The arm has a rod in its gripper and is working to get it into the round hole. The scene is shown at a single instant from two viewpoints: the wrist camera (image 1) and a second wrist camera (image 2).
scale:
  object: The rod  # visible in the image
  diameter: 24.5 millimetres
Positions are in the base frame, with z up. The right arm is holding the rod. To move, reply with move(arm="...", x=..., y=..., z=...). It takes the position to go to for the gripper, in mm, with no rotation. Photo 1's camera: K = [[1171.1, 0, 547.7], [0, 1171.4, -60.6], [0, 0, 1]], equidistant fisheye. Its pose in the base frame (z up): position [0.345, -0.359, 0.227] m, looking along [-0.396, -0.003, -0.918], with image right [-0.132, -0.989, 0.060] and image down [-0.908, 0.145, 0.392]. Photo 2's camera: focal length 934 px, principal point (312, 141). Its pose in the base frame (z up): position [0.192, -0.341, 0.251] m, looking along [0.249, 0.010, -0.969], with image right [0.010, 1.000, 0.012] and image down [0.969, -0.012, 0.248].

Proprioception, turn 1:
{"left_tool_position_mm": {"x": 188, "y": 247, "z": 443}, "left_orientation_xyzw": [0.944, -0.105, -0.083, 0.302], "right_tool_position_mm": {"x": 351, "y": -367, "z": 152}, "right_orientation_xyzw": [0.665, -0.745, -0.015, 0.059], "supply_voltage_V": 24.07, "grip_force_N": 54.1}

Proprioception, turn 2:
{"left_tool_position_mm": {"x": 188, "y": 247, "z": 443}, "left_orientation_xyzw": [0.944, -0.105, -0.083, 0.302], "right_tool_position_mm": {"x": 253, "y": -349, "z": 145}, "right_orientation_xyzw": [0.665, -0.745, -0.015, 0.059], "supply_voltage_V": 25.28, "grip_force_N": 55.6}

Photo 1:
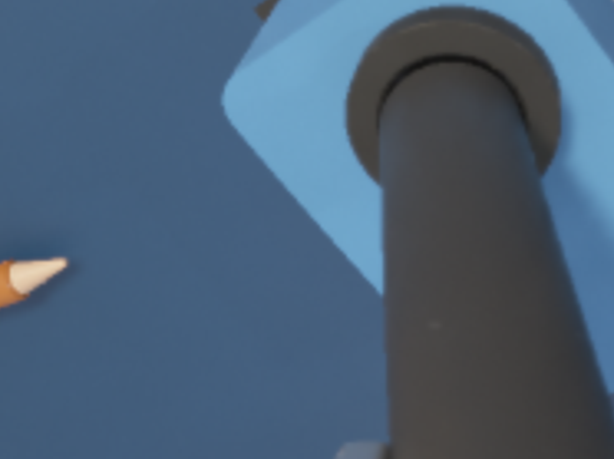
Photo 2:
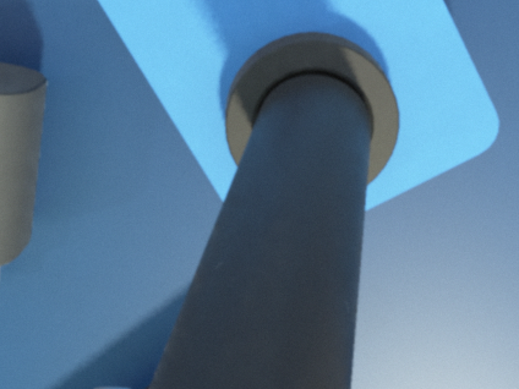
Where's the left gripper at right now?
{"x": 188, "y": 247, "z": 443}
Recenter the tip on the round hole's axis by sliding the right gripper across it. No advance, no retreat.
move(arm="right", x=253, y=-349, z=145)
